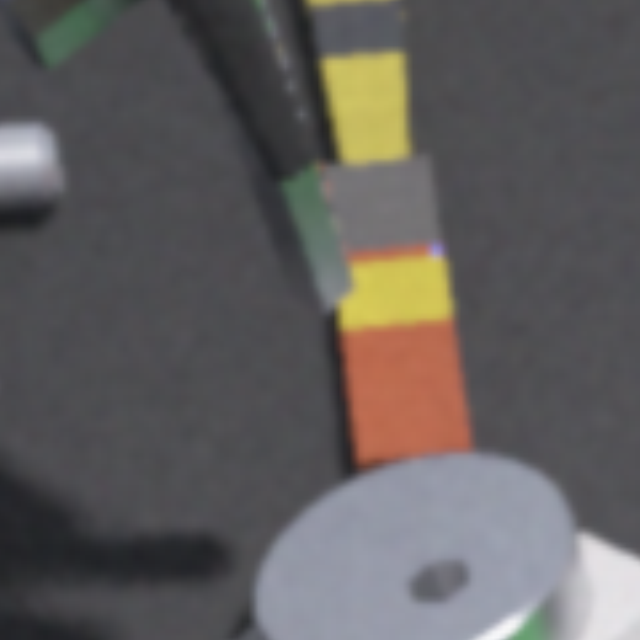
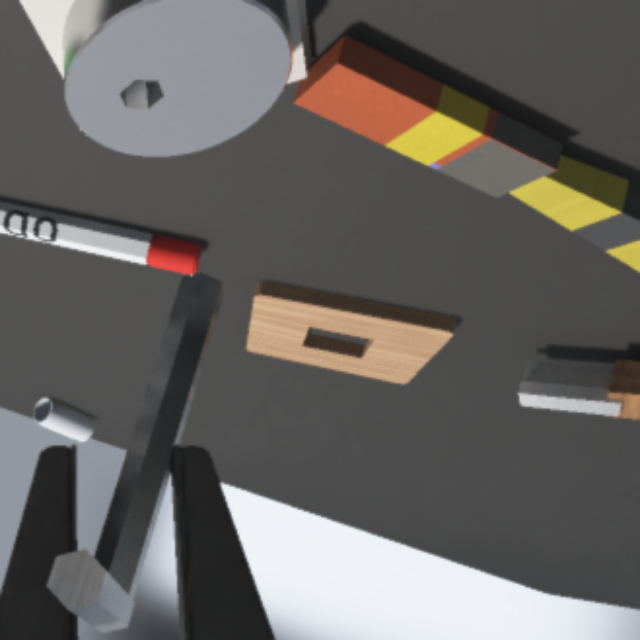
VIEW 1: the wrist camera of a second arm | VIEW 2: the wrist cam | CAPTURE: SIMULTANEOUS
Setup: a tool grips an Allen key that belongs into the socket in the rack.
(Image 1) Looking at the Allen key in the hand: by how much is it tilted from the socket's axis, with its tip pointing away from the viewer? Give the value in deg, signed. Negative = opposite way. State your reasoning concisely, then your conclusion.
If it were straight, the Allen key would be seen about 59° from end-on
It's seen about 38° from end-on
Its back end leans 59 - 38 = 21° toward the viewer, so its tip points away from the viewer
=> 21
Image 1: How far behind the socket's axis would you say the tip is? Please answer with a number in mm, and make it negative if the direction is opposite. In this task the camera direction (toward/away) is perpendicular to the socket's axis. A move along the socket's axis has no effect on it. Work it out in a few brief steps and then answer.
Image 1: tip at [322, 285], socket at [438, 581]
Image 2: tip at [203, 283], socket at [141, 94]
Let g be the gap along the axis, d the offset away from image 1's camera, and s the offset to the right in image 1
s ≈ -0.5 mm
In image 1 it looks 28.4 mm out along the axis: 0.79 g + 0.61 d = 28.4
In image 2 it looks 6.3 mm across the axis (right is positive): 0.96 d - 0.28 s = 6.3
Solving: g = 31.0 mm, d = 6.4 mm
=> 6.4
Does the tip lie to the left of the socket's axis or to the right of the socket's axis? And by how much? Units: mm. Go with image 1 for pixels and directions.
0.5 mm left
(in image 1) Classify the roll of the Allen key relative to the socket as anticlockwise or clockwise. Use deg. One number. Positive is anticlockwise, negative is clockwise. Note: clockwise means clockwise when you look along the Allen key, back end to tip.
-7
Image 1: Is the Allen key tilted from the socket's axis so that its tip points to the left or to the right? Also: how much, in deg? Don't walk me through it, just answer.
1 degree left
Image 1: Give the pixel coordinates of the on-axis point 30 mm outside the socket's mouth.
[344, 328]
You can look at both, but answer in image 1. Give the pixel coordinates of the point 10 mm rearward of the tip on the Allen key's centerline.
[298, 214]
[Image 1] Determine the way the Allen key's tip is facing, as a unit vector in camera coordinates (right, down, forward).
[0.15, 0.37, 0.92]
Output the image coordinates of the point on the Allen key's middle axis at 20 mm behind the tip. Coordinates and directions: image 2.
[164, 413]
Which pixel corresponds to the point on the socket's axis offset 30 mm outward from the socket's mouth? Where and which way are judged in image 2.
[157, 278]
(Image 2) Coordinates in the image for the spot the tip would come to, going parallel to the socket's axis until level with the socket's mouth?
[185, 94]
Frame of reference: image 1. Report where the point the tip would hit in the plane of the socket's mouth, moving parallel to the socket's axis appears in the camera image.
[419, 545]
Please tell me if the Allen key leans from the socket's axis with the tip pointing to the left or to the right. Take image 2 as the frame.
Right
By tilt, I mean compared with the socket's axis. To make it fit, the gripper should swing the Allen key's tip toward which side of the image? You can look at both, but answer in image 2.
Left
